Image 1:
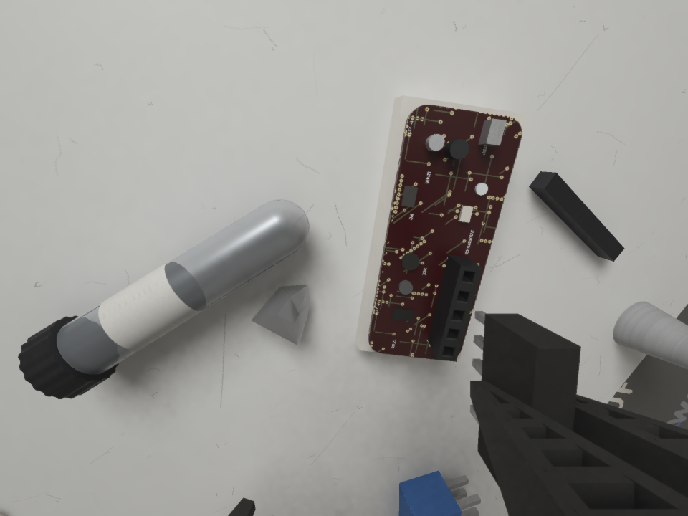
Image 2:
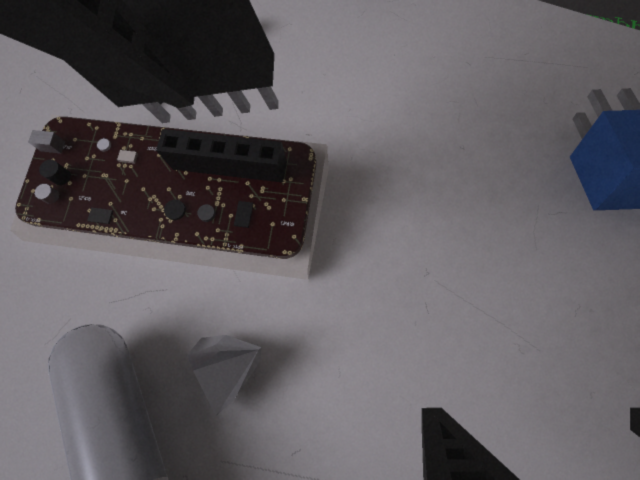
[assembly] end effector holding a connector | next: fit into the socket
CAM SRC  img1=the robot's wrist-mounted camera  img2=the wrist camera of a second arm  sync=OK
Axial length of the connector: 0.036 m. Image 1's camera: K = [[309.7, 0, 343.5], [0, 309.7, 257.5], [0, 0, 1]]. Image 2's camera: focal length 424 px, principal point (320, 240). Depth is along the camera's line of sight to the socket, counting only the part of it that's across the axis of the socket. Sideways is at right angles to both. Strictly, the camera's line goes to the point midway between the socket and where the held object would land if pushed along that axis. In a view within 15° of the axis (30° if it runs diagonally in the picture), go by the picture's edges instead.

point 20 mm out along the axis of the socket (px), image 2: (198, 111)
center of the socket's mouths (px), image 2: (218, 146)

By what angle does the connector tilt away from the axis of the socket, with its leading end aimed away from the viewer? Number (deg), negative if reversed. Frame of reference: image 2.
-6

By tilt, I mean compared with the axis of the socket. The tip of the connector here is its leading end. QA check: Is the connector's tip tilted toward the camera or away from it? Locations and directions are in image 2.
The tip is tilted 6° toward the camera.
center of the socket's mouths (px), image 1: (458, 316)
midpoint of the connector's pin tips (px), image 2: (218, 112)

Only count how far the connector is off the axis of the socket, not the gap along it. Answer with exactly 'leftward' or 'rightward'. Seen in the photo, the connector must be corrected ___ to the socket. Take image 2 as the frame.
leftward

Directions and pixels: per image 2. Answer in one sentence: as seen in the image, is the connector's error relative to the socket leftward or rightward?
Its error is rightward.
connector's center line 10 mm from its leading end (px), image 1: (490, 377)
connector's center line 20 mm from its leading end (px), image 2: (179, 63)

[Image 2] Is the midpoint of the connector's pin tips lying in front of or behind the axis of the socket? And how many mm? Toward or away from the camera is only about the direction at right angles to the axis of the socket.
3.7 mm in front

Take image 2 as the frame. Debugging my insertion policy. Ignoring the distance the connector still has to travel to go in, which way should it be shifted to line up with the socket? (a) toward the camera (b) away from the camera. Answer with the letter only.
b
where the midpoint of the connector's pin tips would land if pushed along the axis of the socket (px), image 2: (236, 148)
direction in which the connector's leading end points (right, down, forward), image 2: [0.22, 0.28, 0.93]

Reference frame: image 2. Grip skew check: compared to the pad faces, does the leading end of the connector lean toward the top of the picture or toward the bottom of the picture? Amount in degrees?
1 deg down
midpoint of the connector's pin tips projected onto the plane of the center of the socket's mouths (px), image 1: (454, 329)
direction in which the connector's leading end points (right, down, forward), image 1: [-0.01, -0.12, 0.99]
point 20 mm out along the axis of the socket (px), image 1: (480, 345)

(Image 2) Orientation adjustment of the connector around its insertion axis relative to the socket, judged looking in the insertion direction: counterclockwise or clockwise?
clockwise
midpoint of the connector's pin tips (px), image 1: (476, 362)
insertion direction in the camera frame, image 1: [0.00, -0.29, 0.96]
